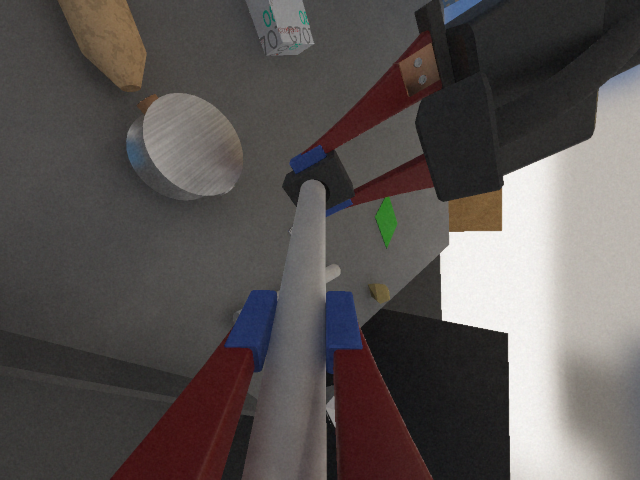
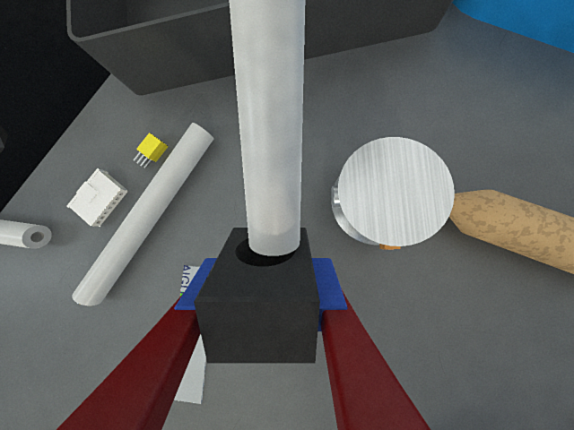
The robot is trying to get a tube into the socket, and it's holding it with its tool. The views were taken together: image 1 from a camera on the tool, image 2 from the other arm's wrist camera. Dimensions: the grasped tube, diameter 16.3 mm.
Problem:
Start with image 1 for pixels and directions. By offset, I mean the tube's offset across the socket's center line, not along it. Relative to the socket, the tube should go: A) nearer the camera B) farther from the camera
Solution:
B
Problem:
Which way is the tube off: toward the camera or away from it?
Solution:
Toward the camera, 2.5 mm.
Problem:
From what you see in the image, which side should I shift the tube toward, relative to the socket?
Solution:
The right
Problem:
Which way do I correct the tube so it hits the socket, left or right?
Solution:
right
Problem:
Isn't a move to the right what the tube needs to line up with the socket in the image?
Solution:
Yes
